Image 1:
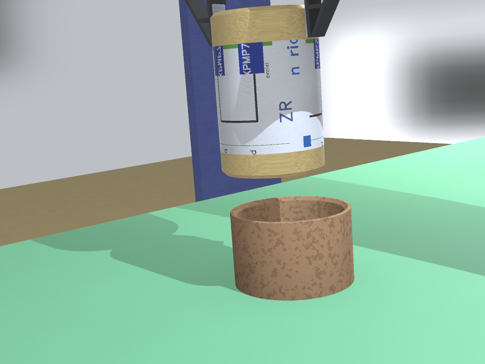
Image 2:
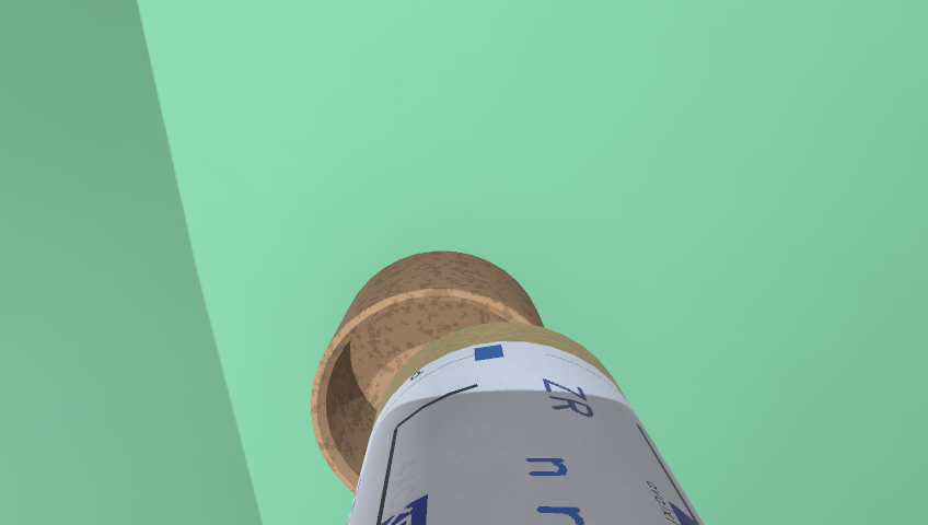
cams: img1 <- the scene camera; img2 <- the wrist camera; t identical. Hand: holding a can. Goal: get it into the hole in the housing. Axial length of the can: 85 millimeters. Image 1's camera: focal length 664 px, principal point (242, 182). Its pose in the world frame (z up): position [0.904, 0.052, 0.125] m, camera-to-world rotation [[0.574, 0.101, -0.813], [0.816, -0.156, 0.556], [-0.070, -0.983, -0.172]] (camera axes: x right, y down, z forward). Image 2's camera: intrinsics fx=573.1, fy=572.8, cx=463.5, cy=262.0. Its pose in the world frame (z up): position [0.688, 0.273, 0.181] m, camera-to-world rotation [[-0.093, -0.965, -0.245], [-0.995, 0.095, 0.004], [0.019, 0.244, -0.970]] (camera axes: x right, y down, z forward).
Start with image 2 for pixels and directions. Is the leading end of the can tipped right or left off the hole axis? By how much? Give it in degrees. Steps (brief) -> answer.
Leading end at (500, 437)
20 mm back along its center line: (509, 495)
If it were straight, that would be at (509, 495)
The difference has a component of 0.0 px right
At about 5.31 px/mm, that's 0.0 / 5.31 = 0.0 mm
Its back end leans asin(0.0 / 20) = 0° that way
=> 0°

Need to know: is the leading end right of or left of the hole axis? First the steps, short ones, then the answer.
Leading end at (500, 437), hole at (440, 412)
Gap along the axis ≈ 24.8 mm
Pushed straight in, it lands at (493, 387)
Its miss has a component of 54.3 px right
Scale that way ≈ 3.77 px/mm
Offset = 54.3 / 3.77 = 14.4 mm
=> right

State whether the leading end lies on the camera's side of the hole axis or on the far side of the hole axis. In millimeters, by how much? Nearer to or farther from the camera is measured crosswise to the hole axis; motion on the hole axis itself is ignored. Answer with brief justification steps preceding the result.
Image 2: leading end at (500, 437), hole at (440, 412)
Image 1: leading end at (273, 170), hole at (290, 208)
Let g be the gap along the axis, d the offset away from image 2's camera, and s the offset to the right in image 2
s ≈ 14.4 mm
In image 2 it looks 5.0 mm out along the axis: 0.48 g + 0.87 d - 0.08 s = 5.0
In image 1 it looks 21.2 mm out along the axis: 0.98 g + 0.17 d - 0.13 s = 21.2
Solving: g = 24.7 mm, d = -6.5 mm
=> camera's side, 6.5 mm

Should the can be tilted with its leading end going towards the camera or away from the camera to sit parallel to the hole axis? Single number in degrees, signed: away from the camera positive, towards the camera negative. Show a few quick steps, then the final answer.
Leading end at (500, 437)
20 mm back along its center line: (509, 495)
If it were straight, that would be at (509, 495)
The difference has a component of 0.0 px away from the camera
At about 4.61 px/mm, that's 0.0 / 4.61 = 0.0 mm
Its back end leans asin(0.0 / 20) = 0° that way
=> 0
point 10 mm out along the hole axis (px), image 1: (289, 191)
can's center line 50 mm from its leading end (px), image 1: (267, 77)
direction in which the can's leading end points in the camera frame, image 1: [0.07, 0.98, 0.17]
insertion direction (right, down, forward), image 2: [-0.02, -0.24, 0.97]
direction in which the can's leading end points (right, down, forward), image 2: [-0.02, -0.24, 0.97]
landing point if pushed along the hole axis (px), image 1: (276, 214)

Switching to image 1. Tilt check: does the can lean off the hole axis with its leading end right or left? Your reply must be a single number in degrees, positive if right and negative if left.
0
